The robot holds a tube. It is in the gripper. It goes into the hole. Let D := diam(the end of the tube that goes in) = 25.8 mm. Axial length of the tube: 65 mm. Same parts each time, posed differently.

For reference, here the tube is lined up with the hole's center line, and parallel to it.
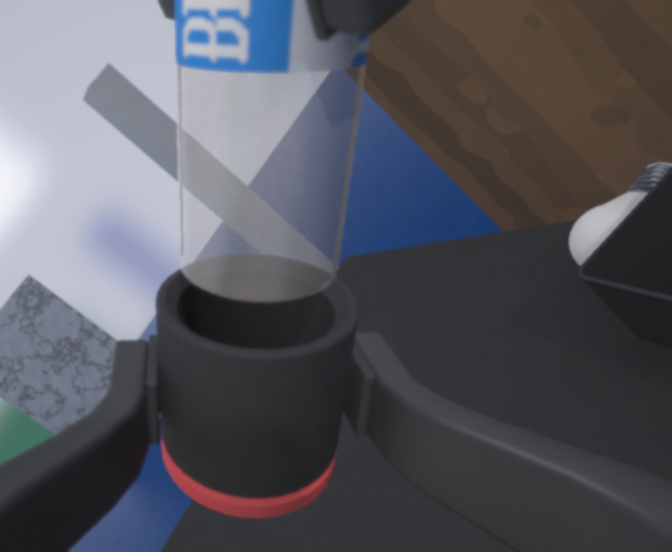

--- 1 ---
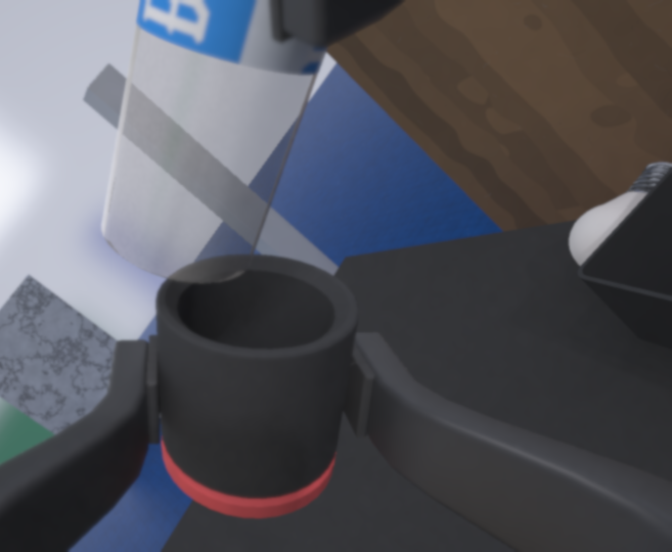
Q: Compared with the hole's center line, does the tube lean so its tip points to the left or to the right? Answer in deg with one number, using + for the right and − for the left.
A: -14.3

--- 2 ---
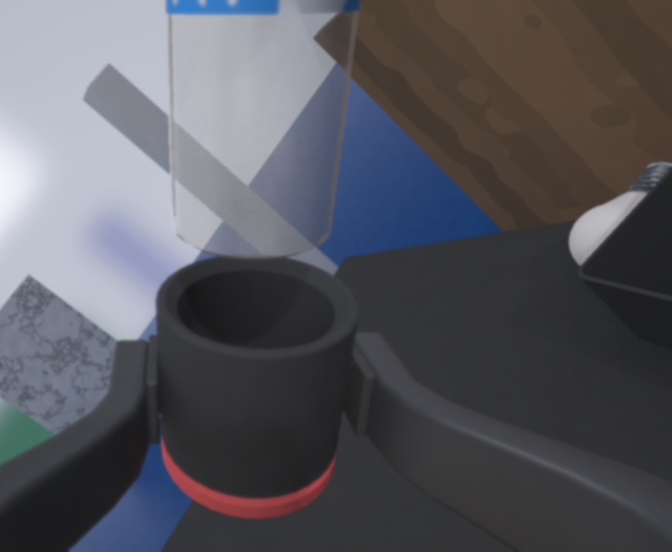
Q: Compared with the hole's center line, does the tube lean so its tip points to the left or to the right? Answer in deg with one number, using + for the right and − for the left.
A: 0.0

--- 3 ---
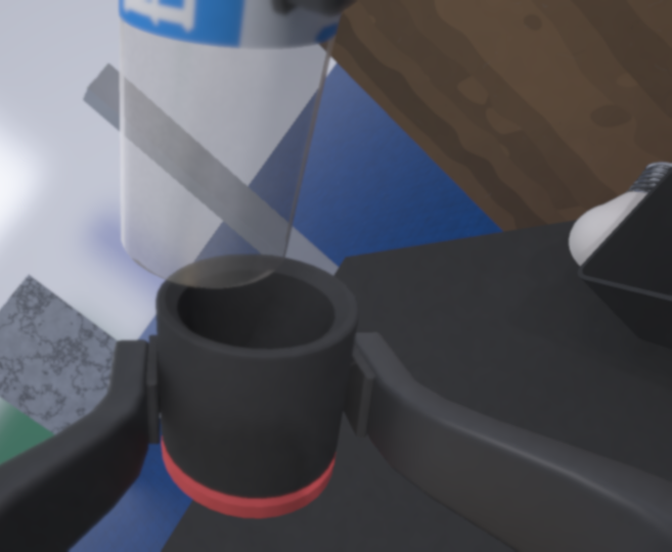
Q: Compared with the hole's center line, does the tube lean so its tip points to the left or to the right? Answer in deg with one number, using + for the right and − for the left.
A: -5.4

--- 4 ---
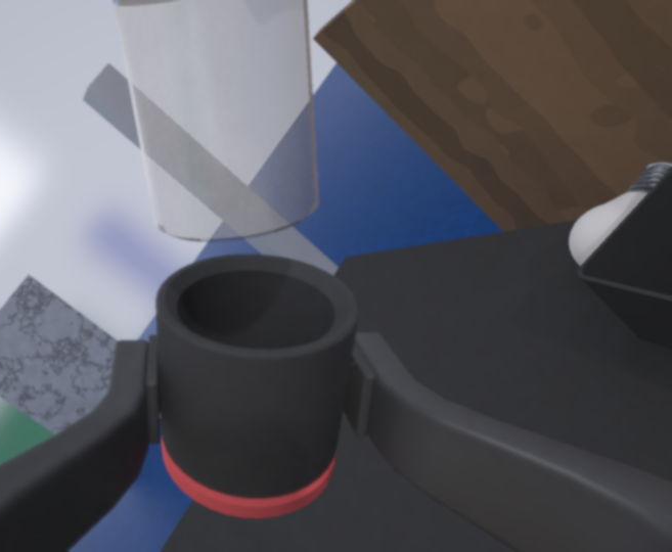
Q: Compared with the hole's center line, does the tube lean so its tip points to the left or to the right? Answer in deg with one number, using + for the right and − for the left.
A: 8.7

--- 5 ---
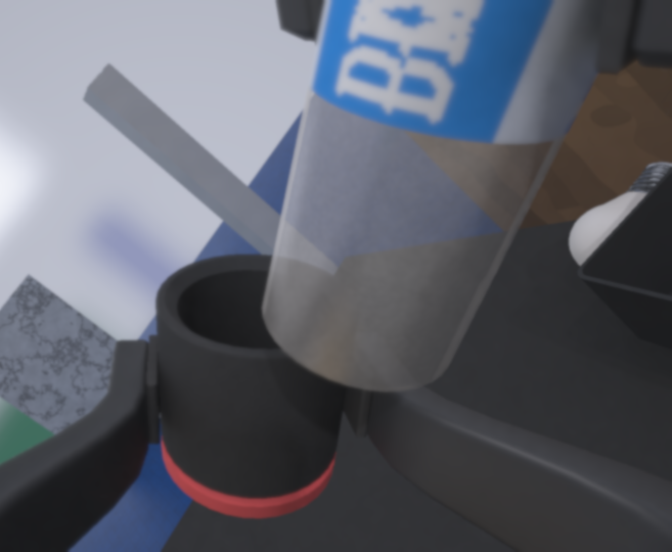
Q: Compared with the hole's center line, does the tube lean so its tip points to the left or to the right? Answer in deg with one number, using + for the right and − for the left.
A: -6.7

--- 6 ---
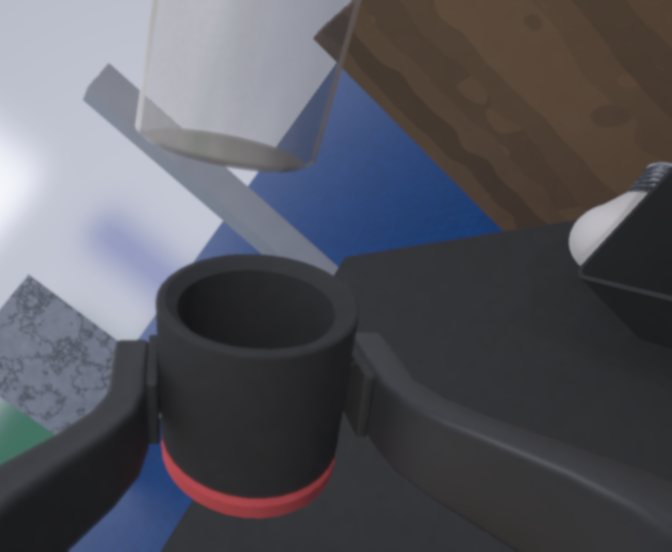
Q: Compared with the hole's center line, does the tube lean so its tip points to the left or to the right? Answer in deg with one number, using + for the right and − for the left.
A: -10.2

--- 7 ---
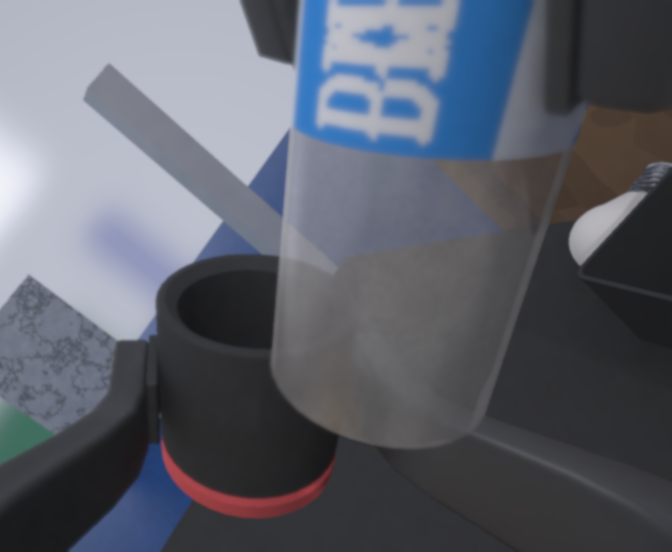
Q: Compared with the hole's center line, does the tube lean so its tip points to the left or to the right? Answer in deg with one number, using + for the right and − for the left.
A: 0.0
